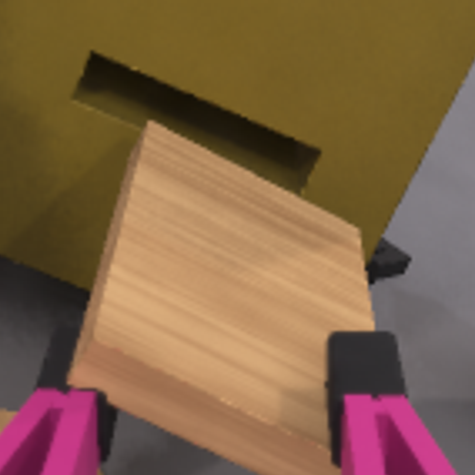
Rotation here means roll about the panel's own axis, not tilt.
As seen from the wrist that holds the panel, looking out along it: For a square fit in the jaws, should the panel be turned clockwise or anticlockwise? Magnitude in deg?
28° anticlockwise

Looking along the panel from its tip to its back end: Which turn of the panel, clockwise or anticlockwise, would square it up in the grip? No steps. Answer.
clockwise

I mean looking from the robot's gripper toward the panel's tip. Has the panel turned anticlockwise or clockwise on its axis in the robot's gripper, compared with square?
clockwise

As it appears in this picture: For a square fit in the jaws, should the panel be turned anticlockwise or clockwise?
anticlockwise
